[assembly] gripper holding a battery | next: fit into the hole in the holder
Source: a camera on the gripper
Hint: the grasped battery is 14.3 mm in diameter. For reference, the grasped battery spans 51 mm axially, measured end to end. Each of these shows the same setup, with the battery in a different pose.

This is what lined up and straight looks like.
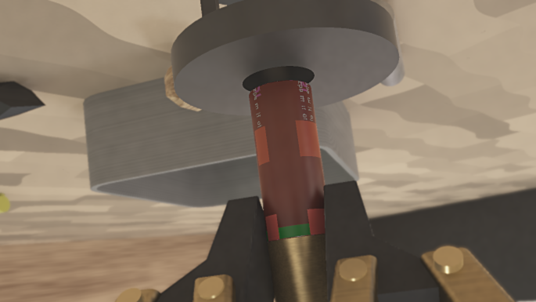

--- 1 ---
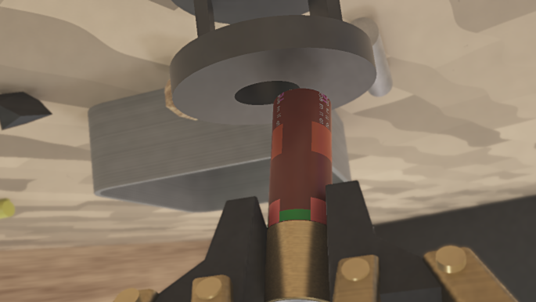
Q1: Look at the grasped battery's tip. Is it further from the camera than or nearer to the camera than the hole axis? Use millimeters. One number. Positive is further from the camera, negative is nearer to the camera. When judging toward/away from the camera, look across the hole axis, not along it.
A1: -2
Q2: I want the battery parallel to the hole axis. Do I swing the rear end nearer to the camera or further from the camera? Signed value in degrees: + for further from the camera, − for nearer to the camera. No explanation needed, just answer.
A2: 18.1
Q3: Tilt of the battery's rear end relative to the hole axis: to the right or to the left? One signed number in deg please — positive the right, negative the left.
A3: -8.0
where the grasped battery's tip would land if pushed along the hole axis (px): (299, 86)
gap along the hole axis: 5 mm

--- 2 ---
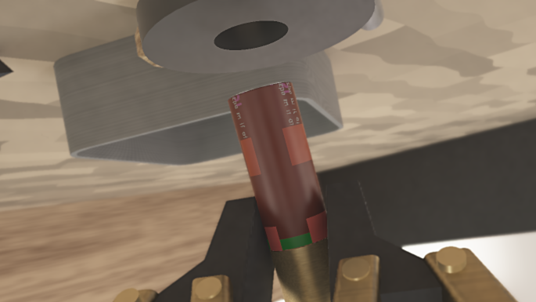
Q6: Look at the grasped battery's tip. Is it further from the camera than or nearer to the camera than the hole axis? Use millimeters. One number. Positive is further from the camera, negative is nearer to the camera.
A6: -2
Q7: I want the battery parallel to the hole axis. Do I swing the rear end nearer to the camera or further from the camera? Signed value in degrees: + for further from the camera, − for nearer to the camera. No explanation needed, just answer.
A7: -7.2
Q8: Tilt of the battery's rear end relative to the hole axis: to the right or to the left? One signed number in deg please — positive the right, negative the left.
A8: 4.3
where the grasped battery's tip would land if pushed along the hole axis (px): (248, 32)
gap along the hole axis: 13 mm

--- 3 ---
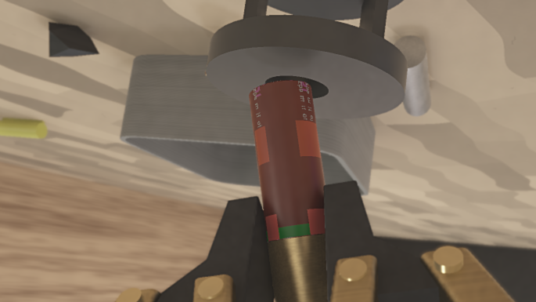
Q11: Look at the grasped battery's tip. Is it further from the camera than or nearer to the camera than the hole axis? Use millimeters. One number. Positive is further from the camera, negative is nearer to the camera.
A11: -15
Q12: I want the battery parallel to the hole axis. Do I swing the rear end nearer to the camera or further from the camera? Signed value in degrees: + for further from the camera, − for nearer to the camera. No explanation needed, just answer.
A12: 1.2
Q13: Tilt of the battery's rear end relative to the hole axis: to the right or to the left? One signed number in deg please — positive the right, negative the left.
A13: 15.1
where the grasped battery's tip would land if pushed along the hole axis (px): (283, 64)
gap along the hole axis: 6 mm
